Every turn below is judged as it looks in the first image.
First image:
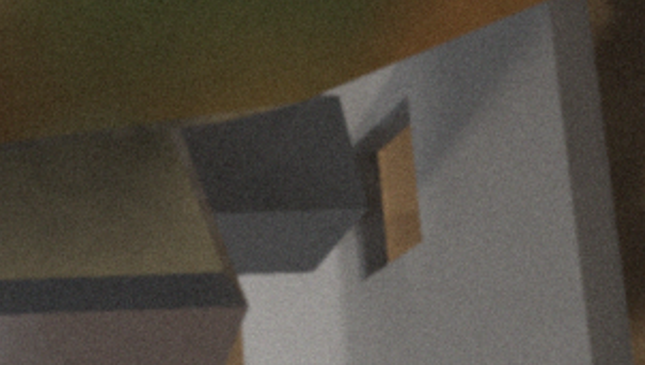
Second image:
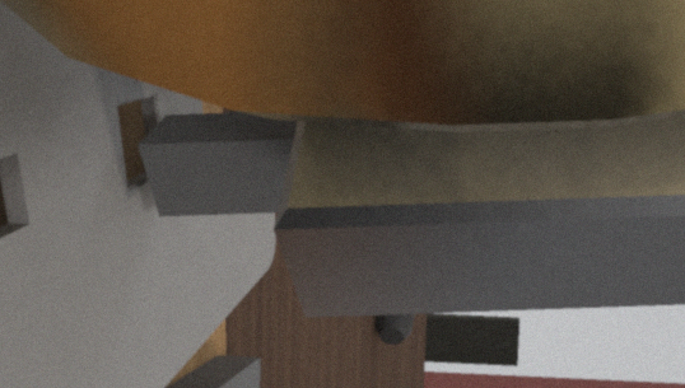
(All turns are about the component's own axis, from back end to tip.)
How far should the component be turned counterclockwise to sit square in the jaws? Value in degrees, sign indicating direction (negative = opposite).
18
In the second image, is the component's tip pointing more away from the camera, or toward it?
Away
